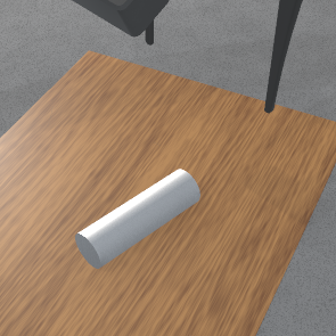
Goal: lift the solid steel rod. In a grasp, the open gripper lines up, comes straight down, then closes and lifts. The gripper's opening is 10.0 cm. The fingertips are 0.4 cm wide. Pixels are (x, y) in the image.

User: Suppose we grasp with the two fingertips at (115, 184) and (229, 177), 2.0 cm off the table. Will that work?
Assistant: No.
